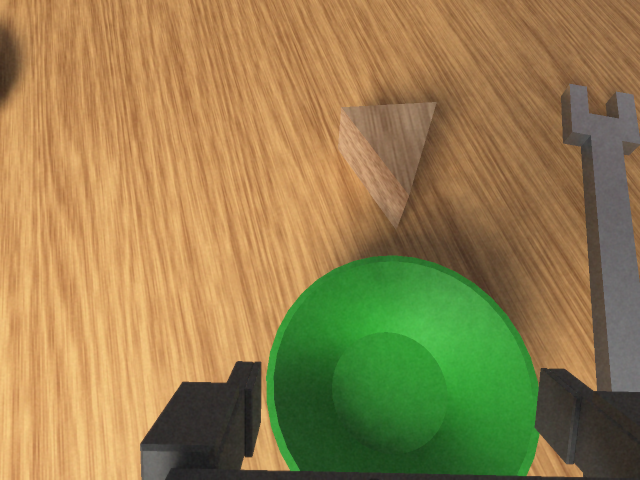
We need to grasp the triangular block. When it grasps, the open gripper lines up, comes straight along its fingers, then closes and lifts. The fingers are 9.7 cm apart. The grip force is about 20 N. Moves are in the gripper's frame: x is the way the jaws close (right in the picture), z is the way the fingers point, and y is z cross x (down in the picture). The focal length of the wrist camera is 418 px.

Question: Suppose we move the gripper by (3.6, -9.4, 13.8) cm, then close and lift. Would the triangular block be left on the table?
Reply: No

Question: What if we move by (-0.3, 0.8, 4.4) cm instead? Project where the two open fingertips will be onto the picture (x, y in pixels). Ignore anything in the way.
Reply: (267, 360) and (479, 365)

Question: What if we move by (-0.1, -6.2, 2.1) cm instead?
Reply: (267, 210) and (522, 217)

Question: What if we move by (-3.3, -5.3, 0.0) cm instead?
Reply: (163, 239) and (454, 246)

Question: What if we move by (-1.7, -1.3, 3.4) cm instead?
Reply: (231, 323) and (458, 328)
